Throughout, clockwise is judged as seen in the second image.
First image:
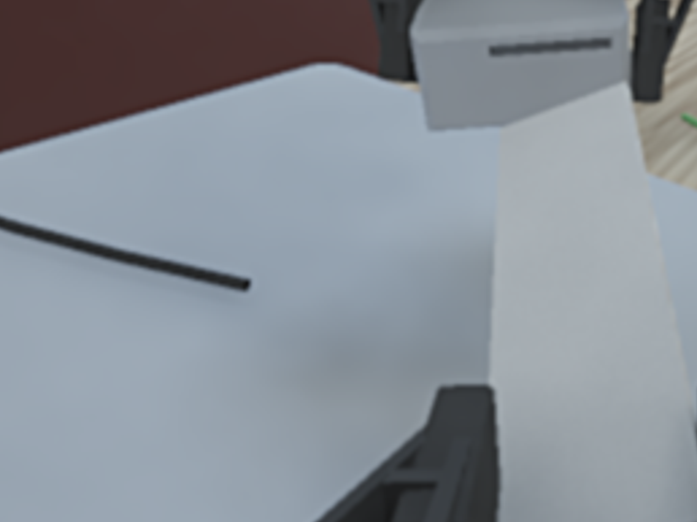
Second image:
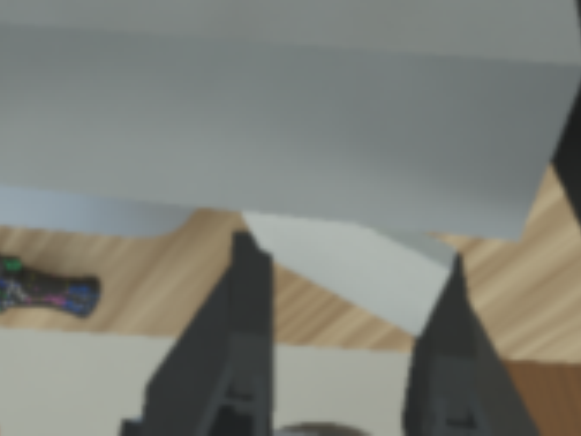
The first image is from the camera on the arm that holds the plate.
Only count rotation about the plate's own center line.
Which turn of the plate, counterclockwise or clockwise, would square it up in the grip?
counterclockwise
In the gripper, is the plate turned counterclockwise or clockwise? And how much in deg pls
clockwise, 20°
